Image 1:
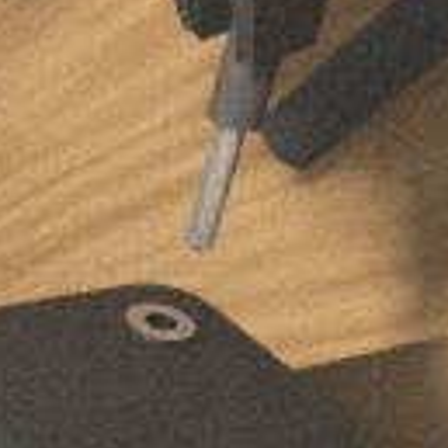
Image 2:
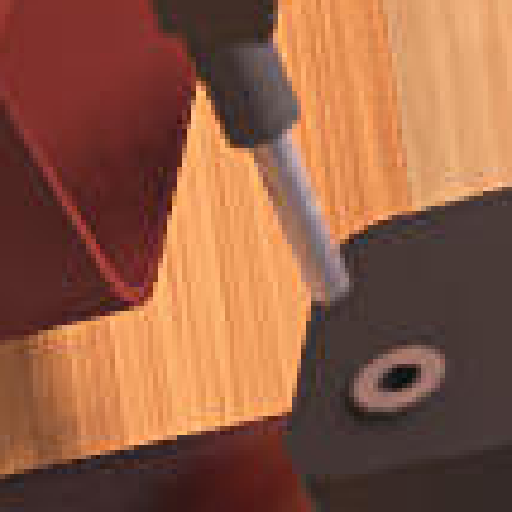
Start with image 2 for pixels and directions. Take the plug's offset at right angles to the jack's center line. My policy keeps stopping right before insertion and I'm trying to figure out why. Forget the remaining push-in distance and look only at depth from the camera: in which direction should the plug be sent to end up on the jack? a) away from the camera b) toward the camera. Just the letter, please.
b
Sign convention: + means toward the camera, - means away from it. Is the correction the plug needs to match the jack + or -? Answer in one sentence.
The correction is +.
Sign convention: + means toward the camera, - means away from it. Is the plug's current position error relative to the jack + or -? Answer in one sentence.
The error is -.
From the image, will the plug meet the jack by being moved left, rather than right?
No
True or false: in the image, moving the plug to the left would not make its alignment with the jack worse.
False
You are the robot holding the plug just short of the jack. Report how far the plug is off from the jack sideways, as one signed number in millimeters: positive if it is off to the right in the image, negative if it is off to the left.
-3.0 mm
